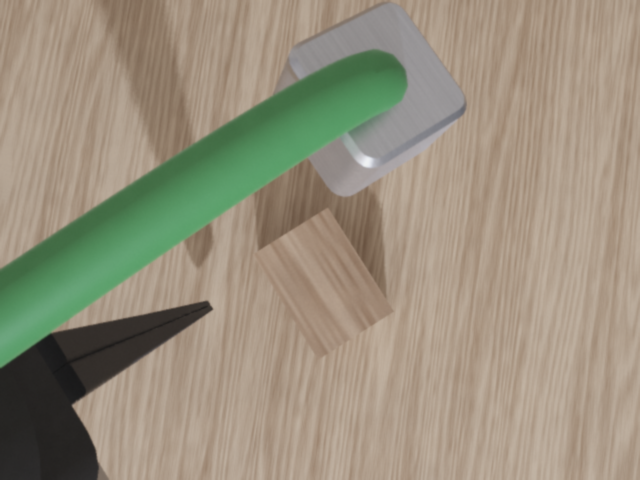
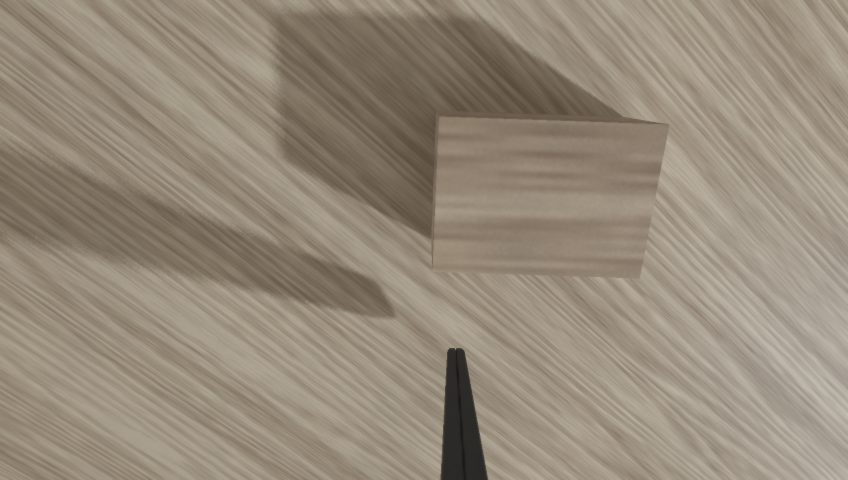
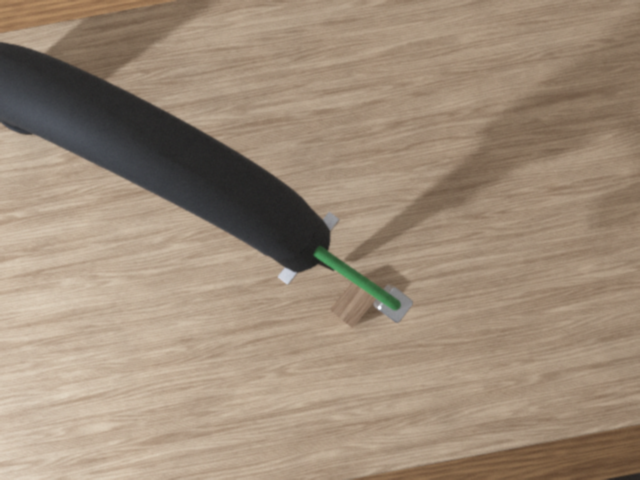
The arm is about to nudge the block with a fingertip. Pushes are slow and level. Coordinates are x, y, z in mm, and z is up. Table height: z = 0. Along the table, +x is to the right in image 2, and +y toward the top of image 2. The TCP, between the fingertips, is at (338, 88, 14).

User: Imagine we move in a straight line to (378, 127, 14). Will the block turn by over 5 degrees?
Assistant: Yes

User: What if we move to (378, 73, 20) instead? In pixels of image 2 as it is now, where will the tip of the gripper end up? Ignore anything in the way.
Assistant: (587, 410)

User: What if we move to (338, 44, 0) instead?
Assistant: (450, 443)
